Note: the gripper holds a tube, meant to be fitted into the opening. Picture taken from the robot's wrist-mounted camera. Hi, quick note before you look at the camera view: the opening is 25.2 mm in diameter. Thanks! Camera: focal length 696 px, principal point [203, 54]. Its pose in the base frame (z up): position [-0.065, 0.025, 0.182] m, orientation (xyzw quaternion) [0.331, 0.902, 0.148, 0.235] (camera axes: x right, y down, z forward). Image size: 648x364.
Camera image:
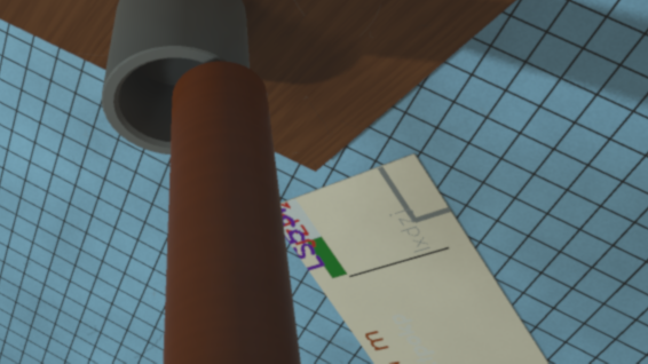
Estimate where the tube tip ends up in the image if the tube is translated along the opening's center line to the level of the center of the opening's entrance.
[219, 90]
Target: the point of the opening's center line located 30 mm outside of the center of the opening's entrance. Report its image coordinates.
[170, 219]
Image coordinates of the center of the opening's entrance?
[176, 105]
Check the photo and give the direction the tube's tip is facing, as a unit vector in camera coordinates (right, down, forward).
[-0.01, -0.62, 0.79]
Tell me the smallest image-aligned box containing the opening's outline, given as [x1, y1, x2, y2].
[118, 60, 235, 145]
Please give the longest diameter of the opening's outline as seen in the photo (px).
117
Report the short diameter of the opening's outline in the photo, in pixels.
84
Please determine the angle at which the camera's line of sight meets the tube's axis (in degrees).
41.8
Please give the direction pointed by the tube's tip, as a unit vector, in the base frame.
[0.09, -0.38, -0.92]
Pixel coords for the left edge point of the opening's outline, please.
[118, 104]
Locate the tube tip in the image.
[219, 98]
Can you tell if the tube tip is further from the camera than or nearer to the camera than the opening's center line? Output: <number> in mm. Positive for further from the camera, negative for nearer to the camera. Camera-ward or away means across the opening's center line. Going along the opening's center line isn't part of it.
-5
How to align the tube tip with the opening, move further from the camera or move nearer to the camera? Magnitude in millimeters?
5 mm further
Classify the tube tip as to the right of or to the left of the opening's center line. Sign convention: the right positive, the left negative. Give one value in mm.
+9
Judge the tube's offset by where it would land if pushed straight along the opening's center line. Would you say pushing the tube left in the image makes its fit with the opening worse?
No
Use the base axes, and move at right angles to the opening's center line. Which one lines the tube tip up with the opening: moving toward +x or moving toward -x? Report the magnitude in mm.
10 mm +x
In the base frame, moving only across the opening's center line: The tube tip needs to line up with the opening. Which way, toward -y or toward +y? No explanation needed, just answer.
-y
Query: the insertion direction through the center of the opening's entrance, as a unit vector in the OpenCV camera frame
[0.01, -0.64, 0.77]
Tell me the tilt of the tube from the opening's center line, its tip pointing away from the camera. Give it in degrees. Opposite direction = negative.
+1.3
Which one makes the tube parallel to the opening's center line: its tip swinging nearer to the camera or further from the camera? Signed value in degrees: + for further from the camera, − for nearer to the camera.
-1.3
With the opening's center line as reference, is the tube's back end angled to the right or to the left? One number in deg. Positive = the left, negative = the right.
-1.1
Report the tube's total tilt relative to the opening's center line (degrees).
1.7
